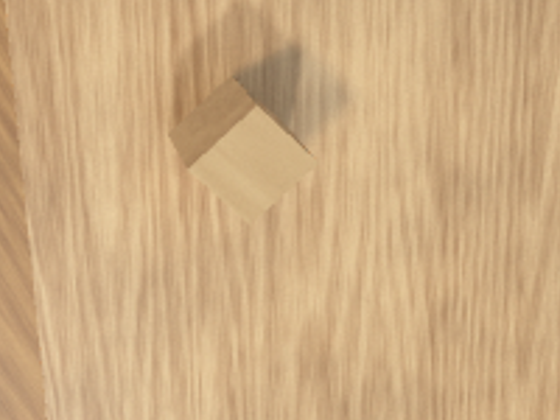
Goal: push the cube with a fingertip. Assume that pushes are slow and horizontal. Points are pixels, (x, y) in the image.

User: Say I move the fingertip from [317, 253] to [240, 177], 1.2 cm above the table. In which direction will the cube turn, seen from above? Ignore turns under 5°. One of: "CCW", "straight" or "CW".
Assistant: CW
